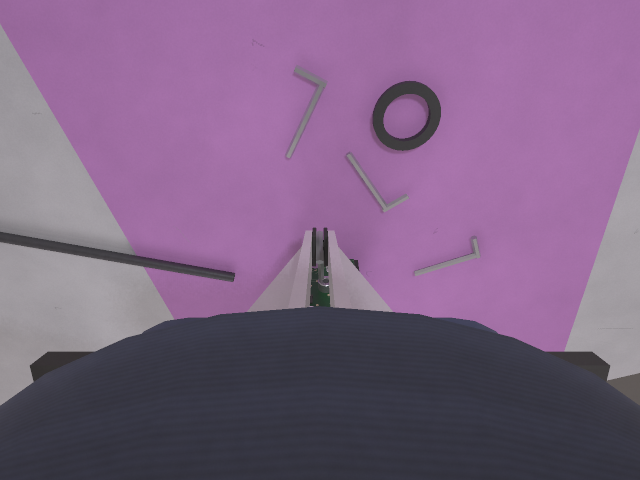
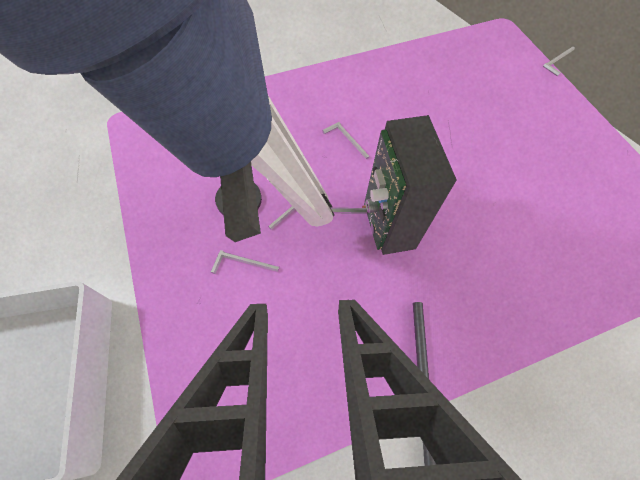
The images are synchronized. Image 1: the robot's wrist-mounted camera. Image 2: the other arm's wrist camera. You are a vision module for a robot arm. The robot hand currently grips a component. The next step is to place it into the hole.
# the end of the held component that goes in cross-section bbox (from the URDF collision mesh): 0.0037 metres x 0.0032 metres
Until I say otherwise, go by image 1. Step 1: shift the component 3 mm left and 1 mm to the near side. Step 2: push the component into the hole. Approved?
No. That move goes the wrong way. Tilt the component's back end 21 deg to the far side, pivoting on its tip. Shift the component 3 mm right and 1 mm to the near side. Then push it straight in.
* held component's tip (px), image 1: (321, 277)
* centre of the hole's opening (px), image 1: (325, 280)
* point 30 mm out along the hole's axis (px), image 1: (326, 235)
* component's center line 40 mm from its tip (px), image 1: (319, 235)
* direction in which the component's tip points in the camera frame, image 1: [0.02, 0.56, 0.83]
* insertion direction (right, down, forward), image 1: [0.00, 0.82, 0.57]
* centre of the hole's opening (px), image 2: (367, 206)
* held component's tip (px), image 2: (365, 211)
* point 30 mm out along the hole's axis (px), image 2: (319, 214)
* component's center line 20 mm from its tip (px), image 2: (337, 210)
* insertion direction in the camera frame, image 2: [0.98, -0.16, 0.10]
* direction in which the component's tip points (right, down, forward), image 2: [0.91, -0.02, 0.42]
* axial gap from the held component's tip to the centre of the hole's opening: 1 mm
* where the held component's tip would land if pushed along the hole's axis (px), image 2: (368, 210)
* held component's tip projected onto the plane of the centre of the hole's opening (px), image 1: (321, 279)

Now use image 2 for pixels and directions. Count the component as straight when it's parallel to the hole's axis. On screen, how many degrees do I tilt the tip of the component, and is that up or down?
9°, up
